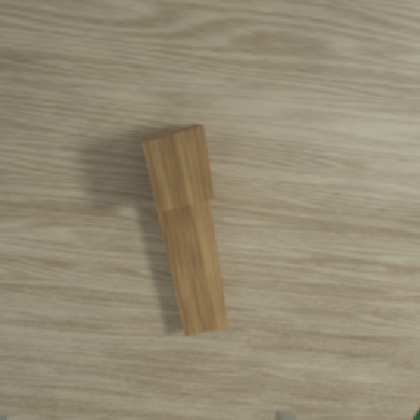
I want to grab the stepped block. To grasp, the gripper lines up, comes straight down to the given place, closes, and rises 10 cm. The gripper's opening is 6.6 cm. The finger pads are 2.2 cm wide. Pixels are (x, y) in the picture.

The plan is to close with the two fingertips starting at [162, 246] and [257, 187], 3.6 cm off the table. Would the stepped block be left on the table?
Yes
